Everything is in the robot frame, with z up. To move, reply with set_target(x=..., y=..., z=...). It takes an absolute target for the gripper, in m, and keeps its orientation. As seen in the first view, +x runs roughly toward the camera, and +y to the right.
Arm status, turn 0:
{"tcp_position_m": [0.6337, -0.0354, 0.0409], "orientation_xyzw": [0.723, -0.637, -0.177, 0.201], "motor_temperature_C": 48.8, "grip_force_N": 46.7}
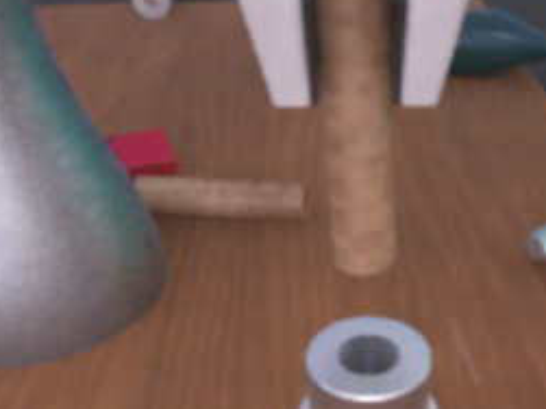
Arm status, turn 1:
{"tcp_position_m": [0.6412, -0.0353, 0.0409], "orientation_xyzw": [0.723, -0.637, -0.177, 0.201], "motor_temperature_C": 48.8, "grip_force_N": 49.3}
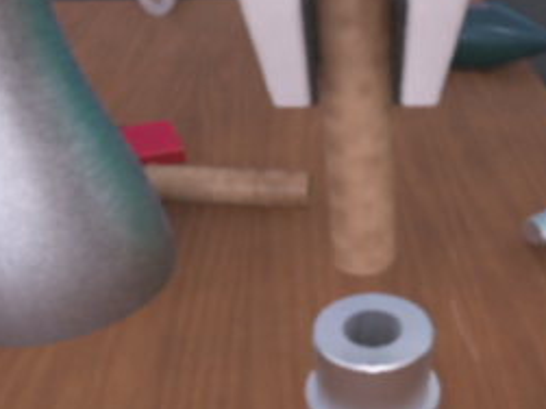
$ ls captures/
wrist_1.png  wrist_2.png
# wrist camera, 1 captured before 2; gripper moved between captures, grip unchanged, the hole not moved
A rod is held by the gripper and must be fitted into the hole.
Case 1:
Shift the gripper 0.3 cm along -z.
set_target(x=0.6412, y=-0.0353, z=0.0379)
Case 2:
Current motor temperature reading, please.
48.8 C
